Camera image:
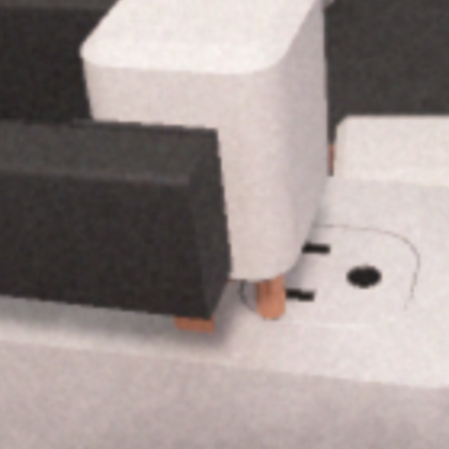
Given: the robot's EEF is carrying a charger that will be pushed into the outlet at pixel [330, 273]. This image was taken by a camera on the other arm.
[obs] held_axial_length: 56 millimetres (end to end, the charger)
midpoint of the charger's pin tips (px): [237, 307]
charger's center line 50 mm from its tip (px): [207, 33]
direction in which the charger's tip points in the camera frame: [-0.03, 0.73, 0.68]
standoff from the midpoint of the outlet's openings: 2 mm
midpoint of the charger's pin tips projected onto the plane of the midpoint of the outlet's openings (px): [238, 317]
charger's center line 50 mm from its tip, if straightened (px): [207, 33]
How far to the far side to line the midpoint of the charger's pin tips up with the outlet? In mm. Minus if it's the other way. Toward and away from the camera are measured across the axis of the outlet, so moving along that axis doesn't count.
9
